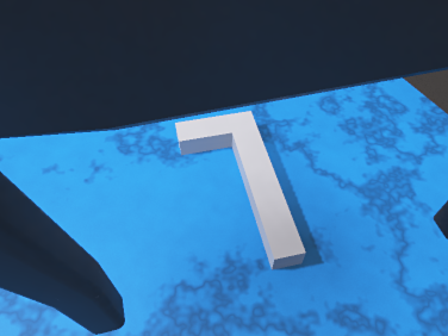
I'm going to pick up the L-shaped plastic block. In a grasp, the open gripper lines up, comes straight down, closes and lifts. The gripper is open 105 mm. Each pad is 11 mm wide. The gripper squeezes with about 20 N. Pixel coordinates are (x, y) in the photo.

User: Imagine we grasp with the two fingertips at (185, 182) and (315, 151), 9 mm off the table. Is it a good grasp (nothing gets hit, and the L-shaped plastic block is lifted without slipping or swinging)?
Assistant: Yes.
